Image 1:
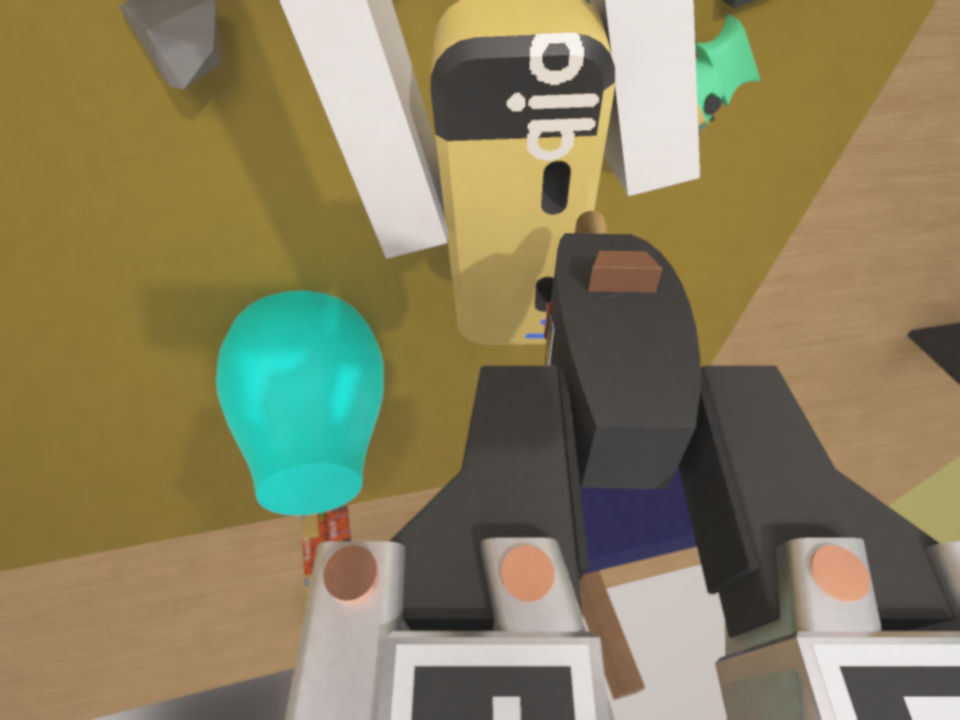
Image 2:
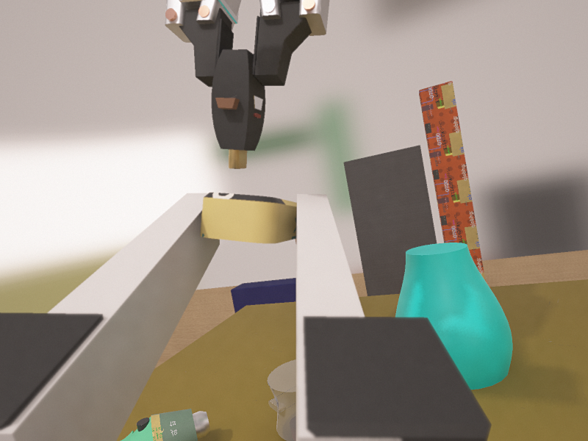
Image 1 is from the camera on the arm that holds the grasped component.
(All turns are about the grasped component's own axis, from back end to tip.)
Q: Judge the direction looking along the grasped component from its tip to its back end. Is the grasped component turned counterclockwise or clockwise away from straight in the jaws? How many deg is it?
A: 0 degrees
